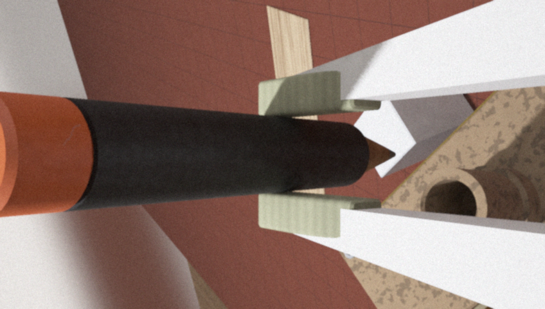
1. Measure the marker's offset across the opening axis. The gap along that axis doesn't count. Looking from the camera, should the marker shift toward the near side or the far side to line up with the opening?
Near side

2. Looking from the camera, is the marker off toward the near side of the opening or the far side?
Far side

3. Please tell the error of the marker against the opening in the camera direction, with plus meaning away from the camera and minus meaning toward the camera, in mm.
+10.2 mm

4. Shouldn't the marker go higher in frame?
No

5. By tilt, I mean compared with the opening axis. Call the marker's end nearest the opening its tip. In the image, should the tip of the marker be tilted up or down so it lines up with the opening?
down

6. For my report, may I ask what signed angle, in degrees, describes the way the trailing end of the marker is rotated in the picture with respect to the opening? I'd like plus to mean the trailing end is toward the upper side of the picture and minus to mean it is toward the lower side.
-3°

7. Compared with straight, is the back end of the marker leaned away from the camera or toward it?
Toward the camera
